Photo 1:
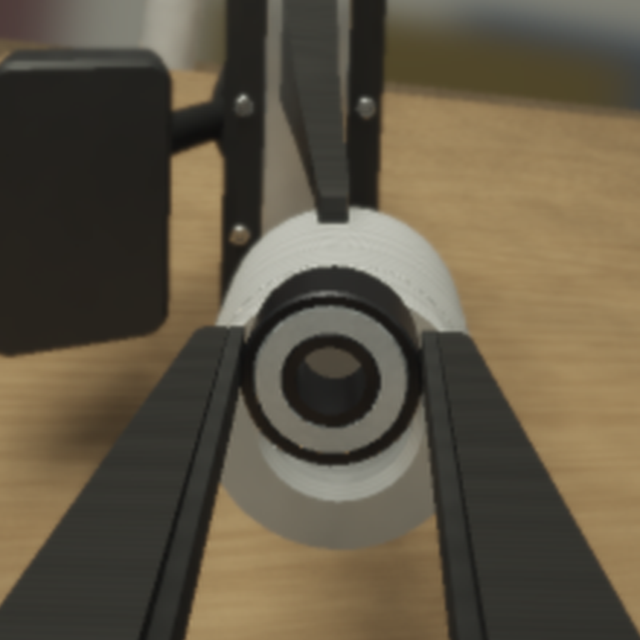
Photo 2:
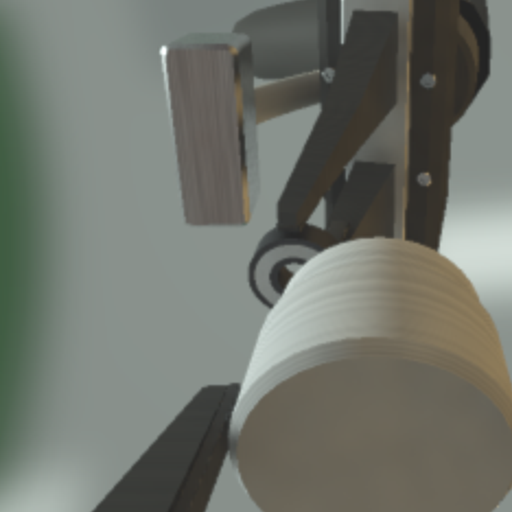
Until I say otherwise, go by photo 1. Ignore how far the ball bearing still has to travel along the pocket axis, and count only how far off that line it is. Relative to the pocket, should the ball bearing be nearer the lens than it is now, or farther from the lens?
Farther

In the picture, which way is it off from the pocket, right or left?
left

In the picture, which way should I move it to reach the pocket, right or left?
right
